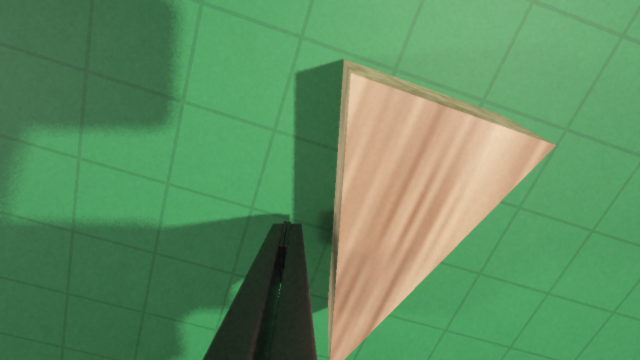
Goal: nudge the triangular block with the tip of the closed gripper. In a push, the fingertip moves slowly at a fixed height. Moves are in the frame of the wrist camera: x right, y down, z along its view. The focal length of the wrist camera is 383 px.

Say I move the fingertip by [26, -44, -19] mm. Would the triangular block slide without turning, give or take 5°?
No.
